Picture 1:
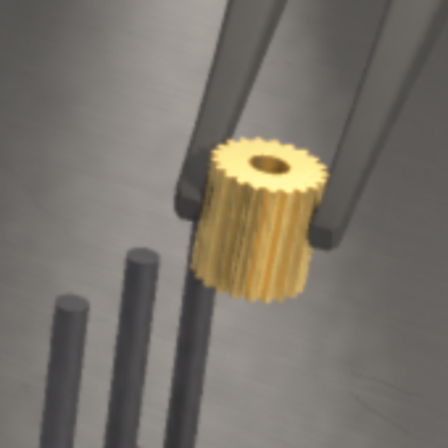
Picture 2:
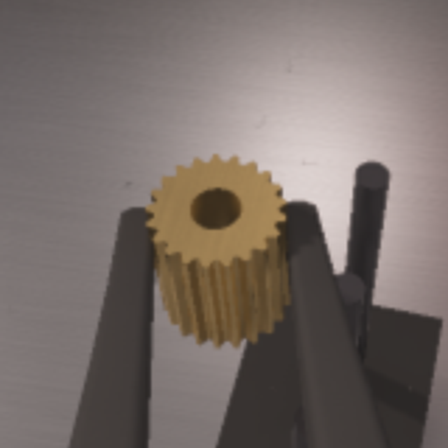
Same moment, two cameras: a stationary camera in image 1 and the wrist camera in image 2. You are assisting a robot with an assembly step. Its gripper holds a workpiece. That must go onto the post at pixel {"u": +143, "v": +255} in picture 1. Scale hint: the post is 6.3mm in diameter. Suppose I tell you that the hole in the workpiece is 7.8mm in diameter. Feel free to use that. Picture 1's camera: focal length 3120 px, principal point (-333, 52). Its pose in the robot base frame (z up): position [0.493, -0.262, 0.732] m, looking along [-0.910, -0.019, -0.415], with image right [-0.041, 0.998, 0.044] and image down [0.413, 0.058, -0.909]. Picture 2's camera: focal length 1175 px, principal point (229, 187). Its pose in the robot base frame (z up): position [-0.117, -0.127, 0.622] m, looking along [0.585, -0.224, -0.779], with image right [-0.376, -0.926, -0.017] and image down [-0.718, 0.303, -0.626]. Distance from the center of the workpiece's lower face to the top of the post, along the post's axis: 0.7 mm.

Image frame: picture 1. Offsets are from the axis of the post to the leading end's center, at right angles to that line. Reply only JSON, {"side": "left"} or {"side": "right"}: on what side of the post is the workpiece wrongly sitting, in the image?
{"side": "right"}
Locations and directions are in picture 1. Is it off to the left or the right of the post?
right
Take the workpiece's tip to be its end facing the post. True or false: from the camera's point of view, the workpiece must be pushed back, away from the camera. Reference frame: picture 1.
True
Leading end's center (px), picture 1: (247, 273)
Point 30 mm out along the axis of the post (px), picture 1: (161, 110)
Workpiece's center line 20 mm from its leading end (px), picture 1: (266, 178)
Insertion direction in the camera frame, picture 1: [-0.04, 0.91, 0.41]
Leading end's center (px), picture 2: (226, 293)
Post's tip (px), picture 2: (345, 287)
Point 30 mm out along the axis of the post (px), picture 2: (358, 171)
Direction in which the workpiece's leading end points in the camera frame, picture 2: [0.07, 0.62, 0.78]
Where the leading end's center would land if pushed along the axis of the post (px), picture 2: (226, 295)
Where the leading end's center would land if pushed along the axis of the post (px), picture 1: (247, 277)
